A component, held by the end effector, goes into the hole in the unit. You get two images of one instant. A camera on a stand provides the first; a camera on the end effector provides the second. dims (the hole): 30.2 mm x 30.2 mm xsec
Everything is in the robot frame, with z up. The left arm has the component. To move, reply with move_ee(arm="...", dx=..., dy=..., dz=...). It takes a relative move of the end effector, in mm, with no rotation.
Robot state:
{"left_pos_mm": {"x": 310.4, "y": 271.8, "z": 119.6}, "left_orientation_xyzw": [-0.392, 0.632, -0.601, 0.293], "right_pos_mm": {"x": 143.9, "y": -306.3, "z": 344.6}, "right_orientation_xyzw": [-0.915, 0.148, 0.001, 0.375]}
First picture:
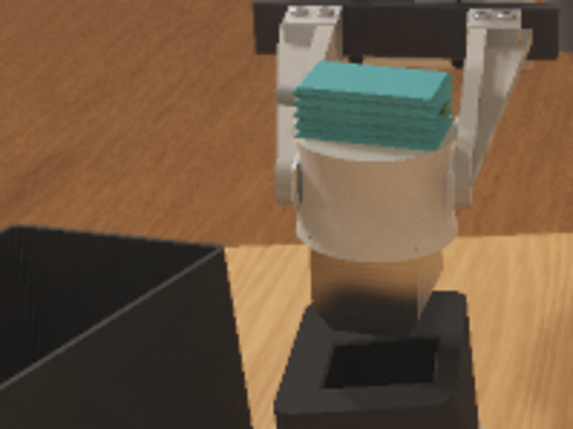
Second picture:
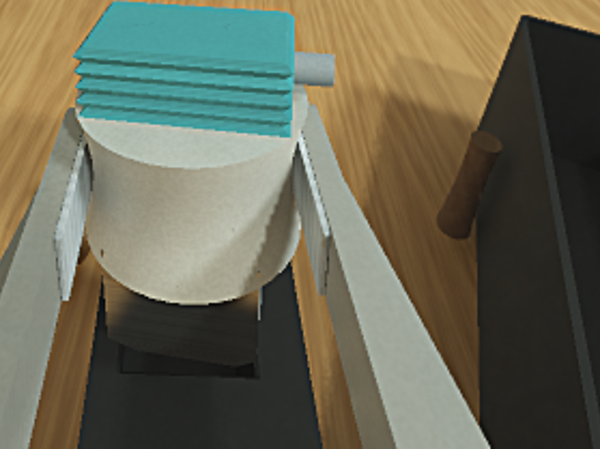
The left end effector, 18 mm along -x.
move_ee(arm="left", dx=-18.0, dy=0.0, dz=0.0)
